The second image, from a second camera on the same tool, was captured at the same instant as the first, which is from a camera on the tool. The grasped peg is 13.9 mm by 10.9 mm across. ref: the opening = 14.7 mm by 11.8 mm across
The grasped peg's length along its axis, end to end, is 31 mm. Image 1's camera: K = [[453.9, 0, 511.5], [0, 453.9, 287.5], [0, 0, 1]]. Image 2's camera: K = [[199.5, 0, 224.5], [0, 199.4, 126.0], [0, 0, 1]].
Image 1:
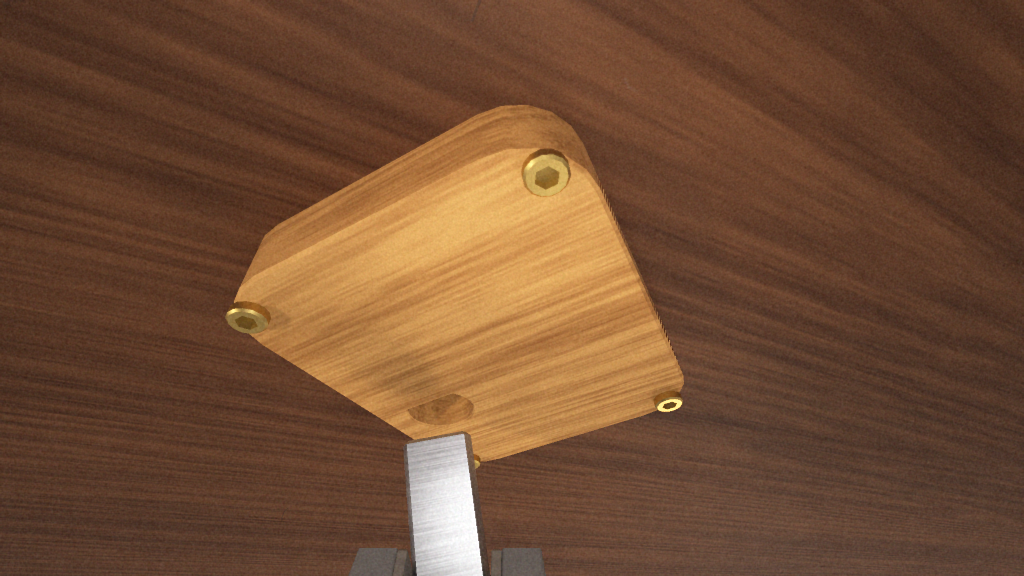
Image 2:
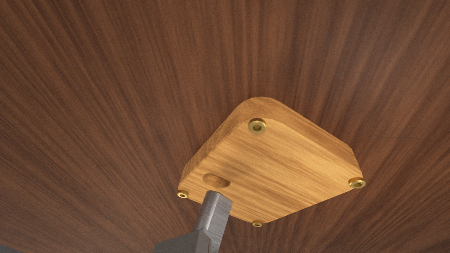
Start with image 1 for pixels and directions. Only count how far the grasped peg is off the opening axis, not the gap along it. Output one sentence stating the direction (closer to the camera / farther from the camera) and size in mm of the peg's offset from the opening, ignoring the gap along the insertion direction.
The peg is 4.1 mm closer to the camera.
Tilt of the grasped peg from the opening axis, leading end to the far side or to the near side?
Near side
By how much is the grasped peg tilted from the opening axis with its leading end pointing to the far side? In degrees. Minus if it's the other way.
-16
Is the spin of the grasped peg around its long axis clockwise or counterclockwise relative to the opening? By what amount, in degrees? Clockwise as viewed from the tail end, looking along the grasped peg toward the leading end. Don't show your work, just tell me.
Clockwise, 28°
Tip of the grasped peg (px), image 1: [437, 438]
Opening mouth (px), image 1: [440, 410]
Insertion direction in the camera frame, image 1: [-0.08, -0.71, 0.70]
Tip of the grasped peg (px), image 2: [220, 195]
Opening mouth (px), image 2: [216, 180]
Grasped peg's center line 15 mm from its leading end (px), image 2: [209, 228]
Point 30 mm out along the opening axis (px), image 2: [204, 245]
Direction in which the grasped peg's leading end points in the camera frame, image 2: [0.32, -0.81, 0.49]
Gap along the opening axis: 8.7 mm
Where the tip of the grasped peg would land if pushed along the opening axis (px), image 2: [223, 179]
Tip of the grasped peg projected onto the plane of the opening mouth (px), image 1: [438, 401]
